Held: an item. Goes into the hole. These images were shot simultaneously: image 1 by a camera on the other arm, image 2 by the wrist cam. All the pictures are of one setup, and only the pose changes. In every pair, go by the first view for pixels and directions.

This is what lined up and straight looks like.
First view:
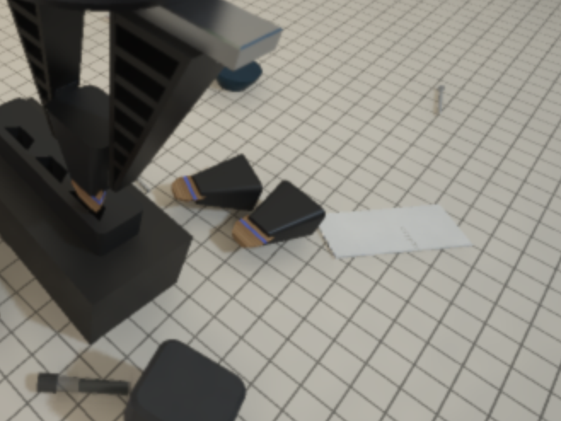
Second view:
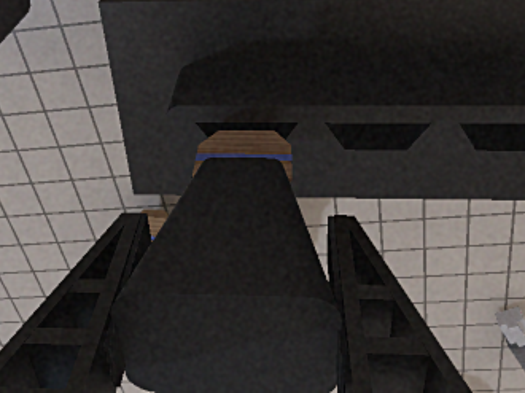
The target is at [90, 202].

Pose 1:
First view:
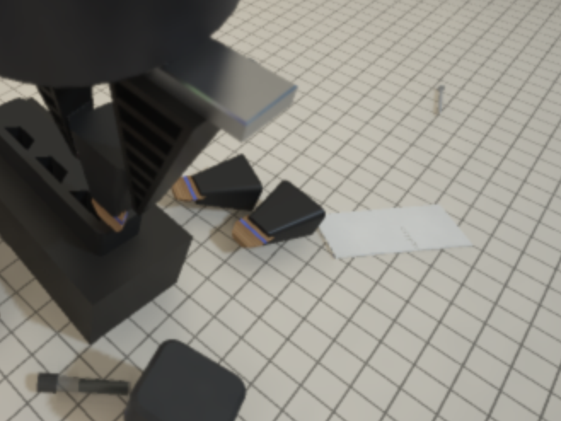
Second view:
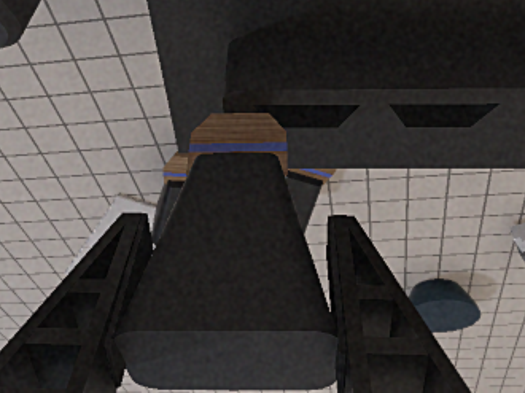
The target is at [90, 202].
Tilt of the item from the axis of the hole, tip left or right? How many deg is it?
0.2° right
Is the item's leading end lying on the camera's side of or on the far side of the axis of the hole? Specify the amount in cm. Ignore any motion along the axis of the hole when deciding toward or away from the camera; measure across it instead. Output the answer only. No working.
1.20 cm to the camera's side
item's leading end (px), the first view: [110, 221]
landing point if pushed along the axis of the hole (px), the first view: [110, 222]
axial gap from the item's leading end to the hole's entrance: 0.04 cm

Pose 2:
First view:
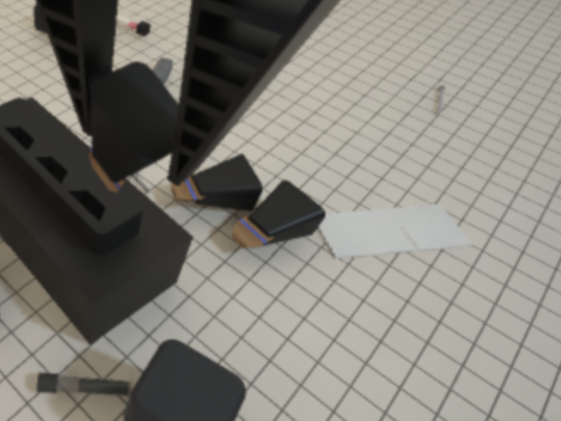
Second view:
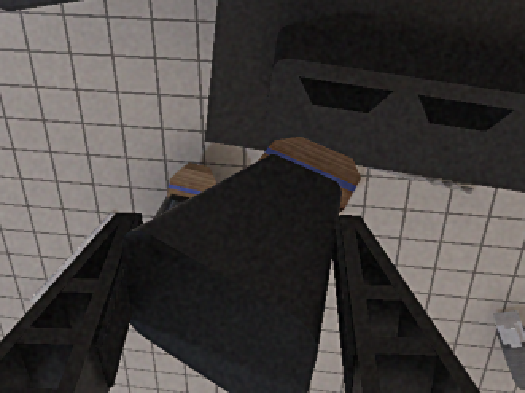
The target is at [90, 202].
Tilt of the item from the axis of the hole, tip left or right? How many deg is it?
13.2° left
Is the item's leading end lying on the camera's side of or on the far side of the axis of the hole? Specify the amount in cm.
0.07 cm to the camera's side
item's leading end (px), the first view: [104, 176]
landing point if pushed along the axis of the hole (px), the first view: [102, 204]
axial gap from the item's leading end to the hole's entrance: 1.96 cm
